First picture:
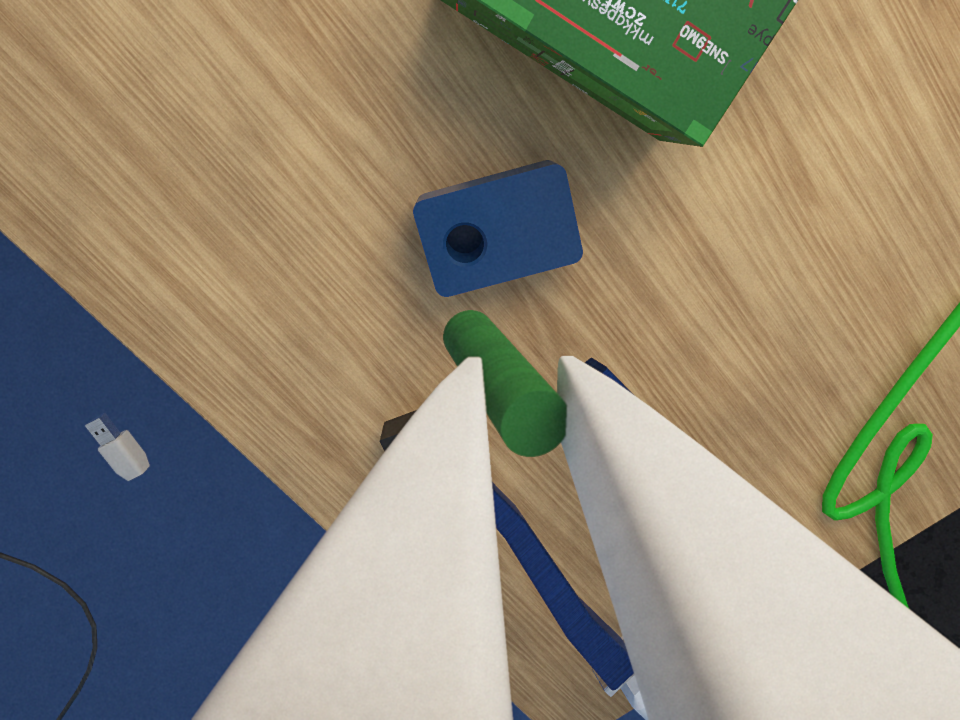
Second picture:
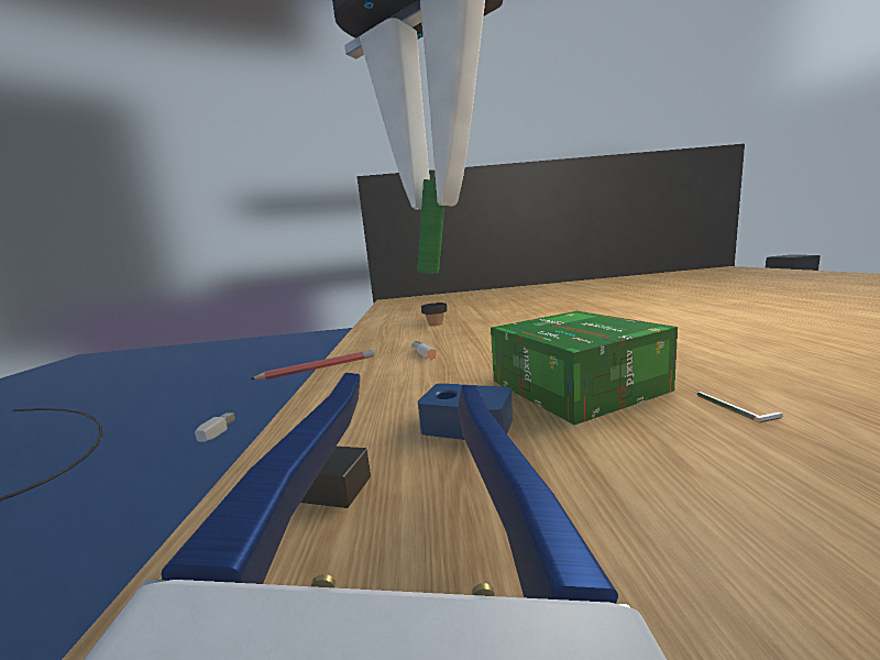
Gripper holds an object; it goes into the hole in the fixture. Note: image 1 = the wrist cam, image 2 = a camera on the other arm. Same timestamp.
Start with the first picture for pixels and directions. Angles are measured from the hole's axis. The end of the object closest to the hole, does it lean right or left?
It leans left.
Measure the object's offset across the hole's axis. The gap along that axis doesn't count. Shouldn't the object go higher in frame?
Yes
